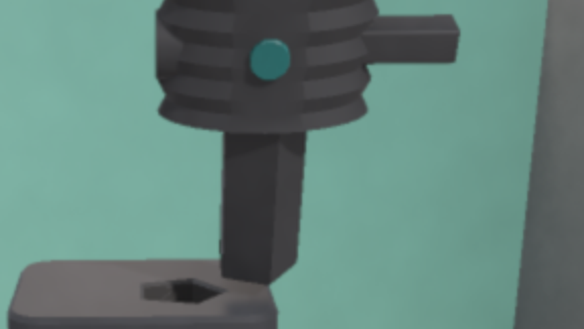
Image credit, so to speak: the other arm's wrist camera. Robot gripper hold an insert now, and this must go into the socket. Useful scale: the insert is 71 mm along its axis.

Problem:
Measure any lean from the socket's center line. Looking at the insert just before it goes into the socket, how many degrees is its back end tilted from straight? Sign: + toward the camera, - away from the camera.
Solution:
+16.0°
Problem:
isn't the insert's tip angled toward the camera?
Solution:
no
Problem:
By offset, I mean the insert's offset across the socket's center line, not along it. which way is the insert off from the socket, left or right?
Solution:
right
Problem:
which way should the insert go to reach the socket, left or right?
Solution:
left
